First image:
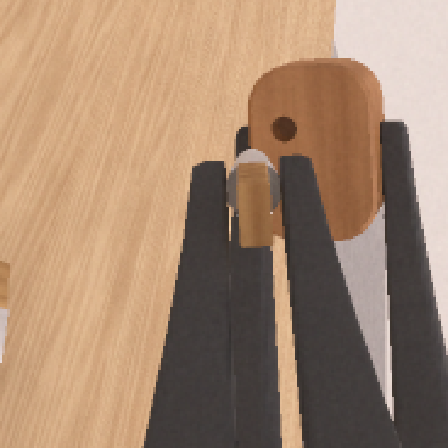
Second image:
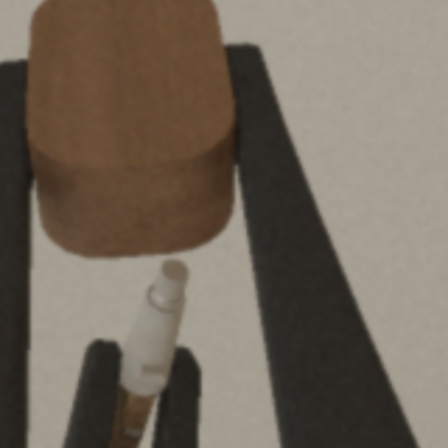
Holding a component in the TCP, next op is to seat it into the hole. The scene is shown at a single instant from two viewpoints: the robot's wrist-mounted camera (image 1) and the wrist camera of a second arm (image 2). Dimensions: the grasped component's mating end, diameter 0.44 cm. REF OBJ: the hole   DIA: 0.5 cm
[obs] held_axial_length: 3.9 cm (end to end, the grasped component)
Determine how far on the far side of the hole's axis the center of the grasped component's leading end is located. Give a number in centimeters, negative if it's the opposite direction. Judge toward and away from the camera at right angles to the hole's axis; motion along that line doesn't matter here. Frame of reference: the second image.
-0.18
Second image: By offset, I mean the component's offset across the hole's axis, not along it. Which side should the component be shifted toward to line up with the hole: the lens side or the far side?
the far side
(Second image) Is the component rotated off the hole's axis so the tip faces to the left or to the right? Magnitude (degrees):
Right, 15°
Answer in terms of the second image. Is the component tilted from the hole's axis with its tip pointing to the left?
No
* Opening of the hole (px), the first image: (284,129)
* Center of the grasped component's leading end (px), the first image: (251,161)
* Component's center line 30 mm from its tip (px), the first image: (254,200)
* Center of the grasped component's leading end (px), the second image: (175,270)
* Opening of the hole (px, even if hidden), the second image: (169,127)
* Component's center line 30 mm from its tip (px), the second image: (132,401)
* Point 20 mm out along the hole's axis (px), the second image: (174,229)
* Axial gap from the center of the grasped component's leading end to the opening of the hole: 2.64 cm
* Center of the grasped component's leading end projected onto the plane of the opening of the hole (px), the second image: (168,137)
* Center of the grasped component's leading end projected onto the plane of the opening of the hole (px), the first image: (285,138)
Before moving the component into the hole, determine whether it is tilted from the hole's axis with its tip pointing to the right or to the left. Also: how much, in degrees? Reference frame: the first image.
Left, 15°
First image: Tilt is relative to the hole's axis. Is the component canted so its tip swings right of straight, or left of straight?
Left
